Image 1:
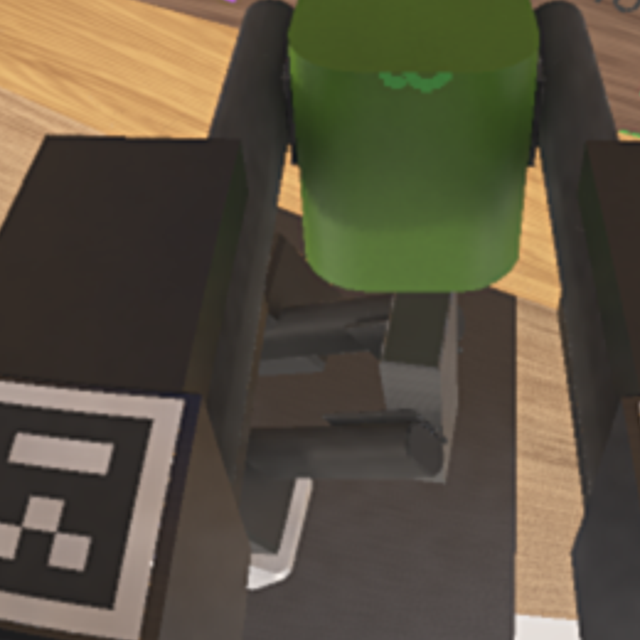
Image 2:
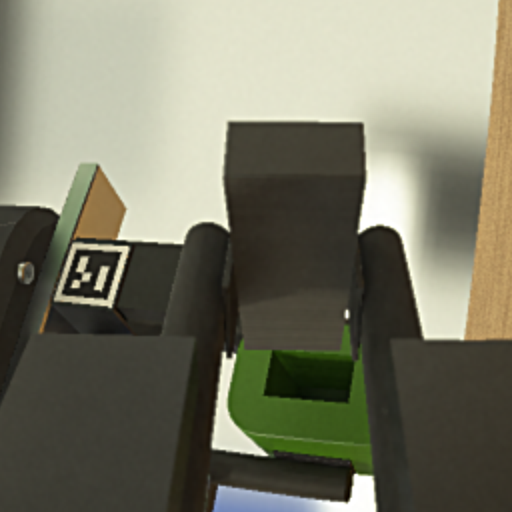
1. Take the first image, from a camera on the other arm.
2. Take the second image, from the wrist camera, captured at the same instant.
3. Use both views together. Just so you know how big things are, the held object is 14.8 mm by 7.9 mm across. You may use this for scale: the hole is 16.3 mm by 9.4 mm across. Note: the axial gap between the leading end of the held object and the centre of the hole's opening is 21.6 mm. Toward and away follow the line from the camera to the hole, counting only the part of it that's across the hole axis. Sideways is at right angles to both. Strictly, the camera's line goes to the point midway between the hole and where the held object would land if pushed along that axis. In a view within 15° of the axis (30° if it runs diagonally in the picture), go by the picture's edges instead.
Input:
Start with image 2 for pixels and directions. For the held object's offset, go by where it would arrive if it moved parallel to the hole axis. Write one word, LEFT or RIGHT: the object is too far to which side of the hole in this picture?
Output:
RIGHT

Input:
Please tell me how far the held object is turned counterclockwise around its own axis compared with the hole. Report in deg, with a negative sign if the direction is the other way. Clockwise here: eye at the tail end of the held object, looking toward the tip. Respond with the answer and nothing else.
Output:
10

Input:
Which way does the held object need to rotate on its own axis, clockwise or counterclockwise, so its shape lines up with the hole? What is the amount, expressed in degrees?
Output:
Clockwise, 10°

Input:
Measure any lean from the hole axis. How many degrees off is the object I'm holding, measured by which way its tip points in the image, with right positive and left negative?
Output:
-13°

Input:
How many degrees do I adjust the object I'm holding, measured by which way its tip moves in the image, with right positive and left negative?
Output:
13°

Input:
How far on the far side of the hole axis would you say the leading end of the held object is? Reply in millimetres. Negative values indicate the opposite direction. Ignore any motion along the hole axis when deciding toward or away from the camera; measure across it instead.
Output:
-1.3
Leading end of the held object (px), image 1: (418, 317)
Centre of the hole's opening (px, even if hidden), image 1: (418, 201)
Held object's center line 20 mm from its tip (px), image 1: (423, 382)
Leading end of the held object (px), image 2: (292, 328)
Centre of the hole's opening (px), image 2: (309, 376)
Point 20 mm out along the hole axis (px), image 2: (281, 332)
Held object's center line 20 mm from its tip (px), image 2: (293, 264)
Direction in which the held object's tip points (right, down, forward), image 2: [-0.02, 0.48, 0.88]
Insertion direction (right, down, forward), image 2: [0.23, 0.46, 0.86]
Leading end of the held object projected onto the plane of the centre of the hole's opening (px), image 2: (321, 376)
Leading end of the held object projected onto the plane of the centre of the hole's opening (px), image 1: (420, 188)

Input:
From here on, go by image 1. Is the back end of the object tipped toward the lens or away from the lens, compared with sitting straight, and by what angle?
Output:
Away from the lens, 14°

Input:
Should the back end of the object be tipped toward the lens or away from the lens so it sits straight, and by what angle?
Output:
Toward the lens, 14°
